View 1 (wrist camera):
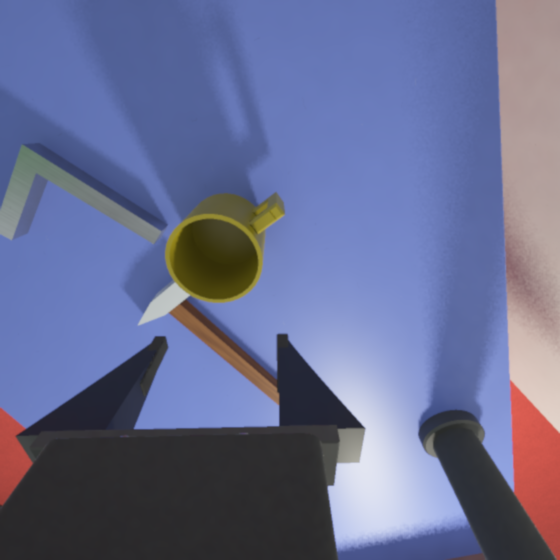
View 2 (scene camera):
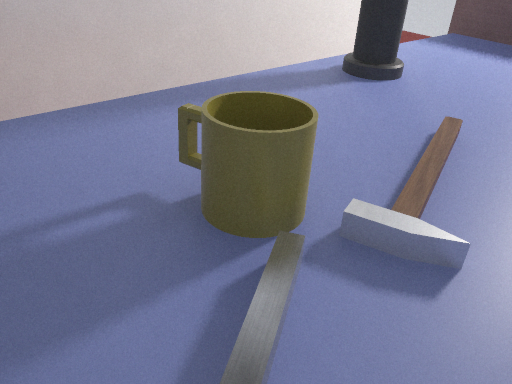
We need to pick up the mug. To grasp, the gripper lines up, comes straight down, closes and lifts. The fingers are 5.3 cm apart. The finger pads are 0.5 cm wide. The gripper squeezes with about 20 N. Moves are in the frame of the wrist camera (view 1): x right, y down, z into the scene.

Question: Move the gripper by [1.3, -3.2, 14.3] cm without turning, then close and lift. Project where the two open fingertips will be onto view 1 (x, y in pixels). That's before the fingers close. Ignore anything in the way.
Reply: [237, 277] and [292, 276]

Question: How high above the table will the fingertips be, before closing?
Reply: 4.1 cm

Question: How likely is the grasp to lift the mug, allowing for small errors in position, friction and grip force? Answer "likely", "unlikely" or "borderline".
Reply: unlikely
